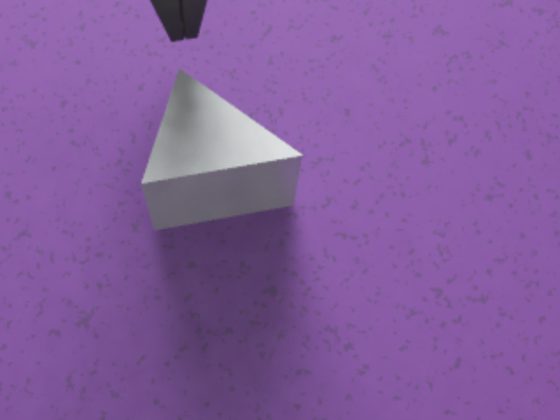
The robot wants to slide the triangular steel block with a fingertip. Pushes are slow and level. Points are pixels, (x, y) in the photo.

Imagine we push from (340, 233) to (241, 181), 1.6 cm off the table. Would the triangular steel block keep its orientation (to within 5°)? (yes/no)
no
